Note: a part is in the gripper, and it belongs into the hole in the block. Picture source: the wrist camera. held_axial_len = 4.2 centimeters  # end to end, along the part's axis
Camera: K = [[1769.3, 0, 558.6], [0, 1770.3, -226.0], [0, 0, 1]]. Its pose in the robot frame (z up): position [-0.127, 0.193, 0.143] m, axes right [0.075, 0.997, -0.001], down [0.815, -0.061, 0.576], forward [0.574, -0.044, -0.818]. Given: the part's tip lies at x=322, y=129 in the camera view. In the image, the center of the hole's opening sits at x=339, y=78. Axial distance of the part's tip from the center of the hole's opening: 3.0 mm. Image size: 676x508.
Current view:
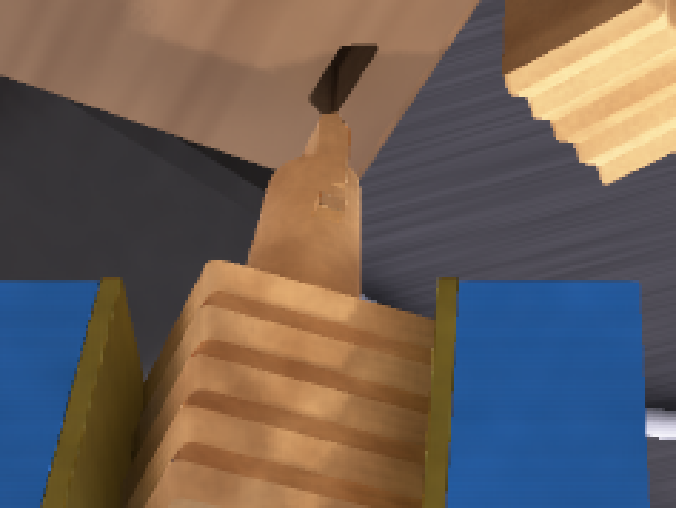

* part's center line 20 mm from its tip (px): x=296, y=322
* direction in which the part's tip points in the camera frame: [-0.01, -0.57, 0.82]
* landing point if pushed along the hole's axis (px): x=325, y=104

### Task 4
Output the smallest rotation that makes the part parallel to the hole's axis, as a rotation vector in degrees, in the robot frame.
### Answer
[1, 0, 0]

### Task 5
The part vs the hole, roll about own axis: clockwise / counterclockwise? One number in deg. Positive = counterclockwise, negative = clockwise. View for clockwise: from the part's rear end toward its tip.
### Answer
3.0

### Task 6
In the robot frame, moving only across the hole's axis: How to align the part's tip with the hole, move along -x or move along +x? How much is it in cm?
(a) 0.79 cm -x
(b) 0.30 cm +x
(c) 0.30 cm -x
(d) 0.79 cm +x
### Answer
c

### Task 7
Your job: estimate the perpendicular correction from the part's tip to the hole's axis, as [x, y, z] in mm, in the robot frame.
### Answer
[-3.0, 1.7, 0.0]

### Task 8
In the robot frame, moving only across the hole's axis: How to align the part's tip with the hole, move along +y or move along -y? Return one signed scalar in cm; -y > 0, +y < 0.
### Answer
-0.17

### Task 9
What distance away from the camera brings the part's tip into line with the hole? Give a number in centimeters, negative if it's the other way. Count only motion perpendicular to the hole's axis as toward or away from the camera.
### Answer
-0.33

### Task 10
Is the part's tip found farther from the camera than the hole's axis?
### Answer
yes

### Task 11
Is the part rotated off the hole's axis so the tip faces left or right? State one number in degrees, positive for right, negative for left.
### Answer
-0.7

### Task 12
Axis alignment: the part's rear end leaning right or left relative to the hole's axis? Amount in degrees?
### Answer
0.7 degrees right
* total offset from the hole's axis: 0.34 cm
